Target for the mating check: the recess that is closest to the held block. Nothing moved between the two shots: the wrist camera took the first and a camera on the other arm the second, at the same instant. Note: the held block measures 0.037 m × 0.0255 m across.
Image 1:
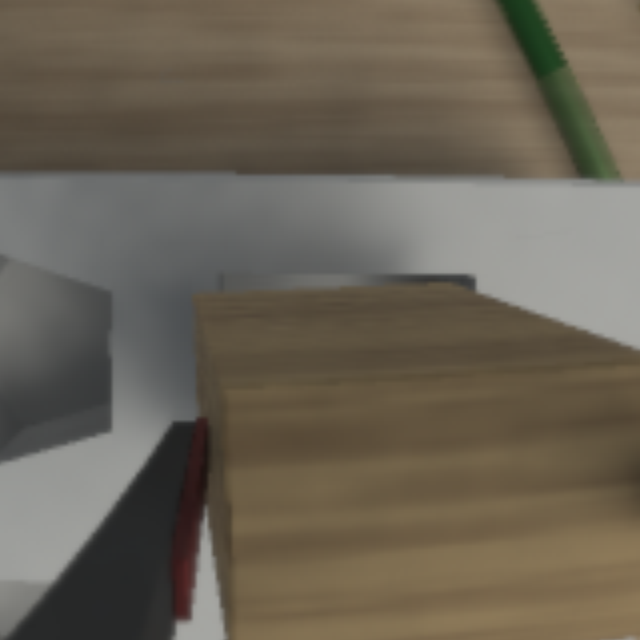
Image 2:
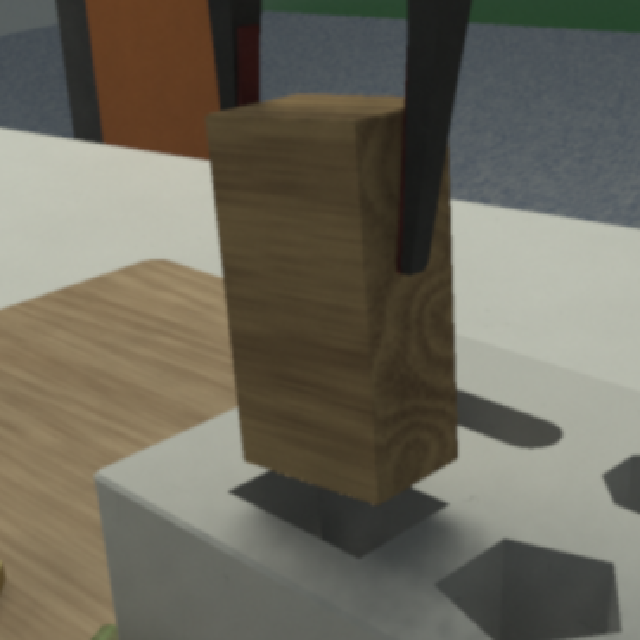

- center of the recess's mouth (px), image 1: [346, 365]
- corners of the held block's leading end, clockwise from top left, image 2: [246, 462], [325, 424], [455, 460], [378, 505]
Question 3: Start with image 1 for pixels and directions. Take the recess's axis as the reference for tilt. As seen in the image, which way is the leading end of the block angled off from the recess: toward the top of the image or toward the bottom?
top
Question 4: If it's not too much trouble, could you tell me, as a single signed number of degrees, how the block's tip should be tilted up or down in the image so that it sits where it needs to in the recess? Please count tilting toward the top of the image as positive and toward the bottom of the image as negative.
-2°
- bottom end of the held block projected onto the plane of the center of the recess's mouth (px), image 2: [350, 504]
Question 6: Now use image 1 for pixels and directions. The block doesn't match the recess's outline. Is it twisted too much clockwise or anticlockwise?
anticlockwise
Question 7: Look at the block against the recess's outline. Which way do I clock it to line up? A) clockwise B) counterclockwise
A
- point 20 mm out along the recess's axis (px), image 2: [333, 414]
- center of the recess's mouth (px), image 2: [336, 497]
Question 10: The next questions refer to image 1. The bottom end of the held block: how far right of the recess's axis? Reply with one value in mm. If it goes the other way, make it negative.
-4
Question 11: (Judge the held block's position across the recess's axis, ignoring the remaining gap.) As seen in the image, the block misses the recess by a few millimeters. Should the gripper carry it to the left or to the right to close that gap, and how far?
To the right, 4 mm
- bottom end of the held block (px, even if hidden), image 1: [324, 375]
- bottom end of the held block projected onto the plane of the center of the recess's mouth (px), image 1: [320, 365]
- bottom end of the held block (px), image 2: [349, 461]
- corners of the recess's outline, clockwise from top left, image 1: [218, 272], [475, 275], [470, 453], [216, 453]
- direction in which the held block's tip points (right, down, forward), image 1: [-0.07, -0.06, 1.00]
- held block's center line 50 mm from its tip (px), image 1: [398, 460]
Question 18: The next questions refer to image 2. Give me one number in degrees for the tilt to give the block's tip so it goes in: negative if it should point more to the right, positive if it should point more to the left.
+2°
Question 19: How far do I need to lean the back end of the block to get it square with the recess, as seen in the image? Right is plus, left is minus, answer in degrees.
2°
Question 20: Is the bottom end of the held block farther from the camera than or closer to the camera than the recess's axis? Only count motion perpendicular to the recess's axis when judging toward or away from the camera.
closer
